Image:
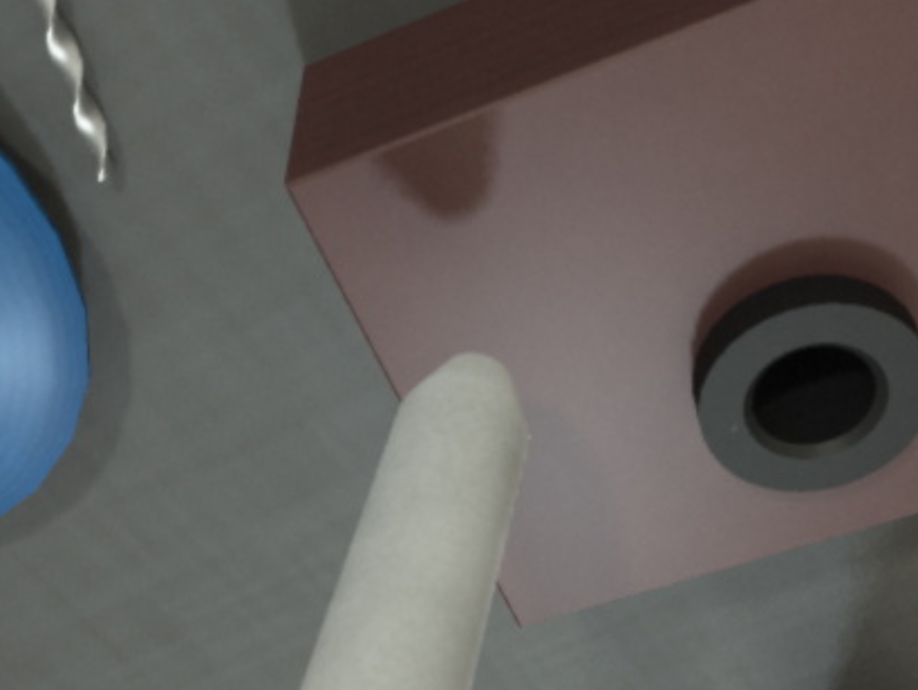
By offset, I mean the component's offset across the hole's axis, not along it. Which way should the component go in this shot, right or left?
It should go right.

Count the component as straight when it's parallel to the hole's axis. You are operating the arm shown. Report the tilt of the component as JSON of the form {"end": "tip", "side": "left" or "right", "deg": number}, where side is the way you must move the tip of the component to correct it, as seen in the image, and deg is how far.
{"end": "tip", "side": "left", "deg": 10}

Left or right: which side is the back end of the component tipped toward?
Left

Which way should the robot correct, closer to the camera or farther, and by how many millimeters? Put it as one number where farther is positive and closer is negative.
+19.0 mm
